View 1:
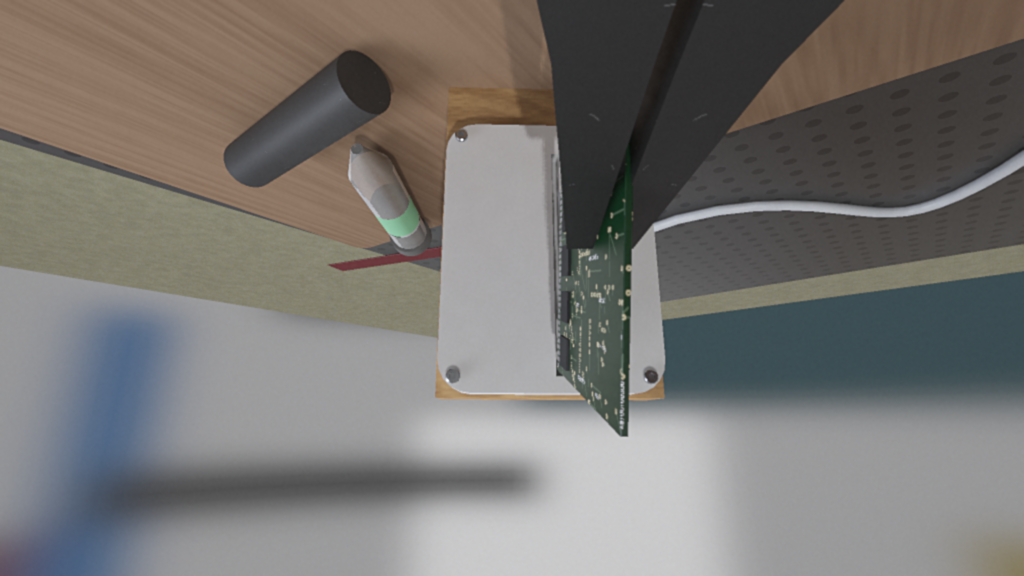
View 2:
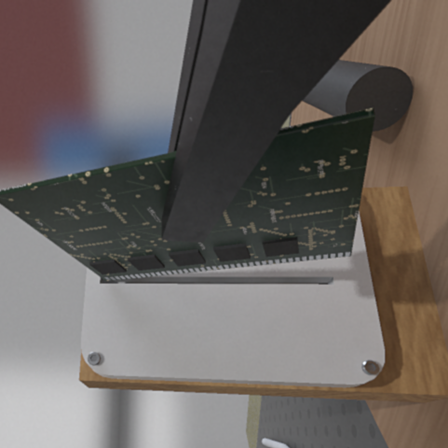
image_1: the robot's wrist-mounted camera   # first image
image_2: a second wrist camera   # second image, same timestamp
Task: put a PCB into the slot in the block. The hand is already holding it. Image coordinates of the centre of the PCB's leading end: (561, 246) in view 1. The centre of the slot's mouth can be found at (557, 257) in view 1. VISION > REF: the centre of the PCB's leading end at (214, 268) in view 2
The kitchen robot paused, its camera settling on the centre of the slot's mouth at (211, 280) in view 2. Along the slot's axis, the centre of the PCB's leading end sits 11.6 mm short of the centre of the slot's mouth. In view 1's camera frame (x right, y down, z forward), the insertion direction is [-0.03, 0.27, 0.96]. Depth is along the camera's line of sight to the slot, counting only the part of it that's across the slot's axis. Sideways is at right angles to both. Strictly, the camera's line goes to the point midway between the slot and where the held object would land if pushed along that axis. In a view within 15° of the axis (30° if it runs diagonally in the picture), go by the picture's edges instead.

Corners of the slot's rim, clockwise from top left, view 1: (551, 155), (558, 155), (564, 374), (556, 374)
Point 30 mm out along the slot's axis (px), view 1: (569, 224)
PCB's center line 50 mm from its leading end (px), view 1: (600, 229)
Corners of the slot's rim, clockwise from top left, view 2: (101, 276), (330, 276), (332, 284), (101, 283)
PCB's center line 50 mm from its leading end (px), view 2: (173, 202)
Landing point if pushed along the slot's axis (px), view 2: (211, 280)
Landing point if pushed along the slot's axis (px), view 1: (557, 257)
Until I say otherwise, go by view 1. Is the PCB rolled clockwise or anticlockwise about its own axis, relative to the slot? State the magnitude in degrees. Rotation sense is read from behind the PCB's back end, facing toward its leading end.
0°
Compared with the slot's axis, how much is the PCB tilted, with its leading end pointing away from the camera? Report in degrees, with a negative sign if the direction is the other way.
+14
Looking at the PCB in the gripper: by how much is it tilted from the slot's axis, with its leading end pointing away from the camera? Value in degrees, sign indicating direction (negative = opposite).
+14
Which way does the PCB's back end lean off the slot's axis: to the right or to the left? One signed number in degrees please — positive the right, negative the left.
+8
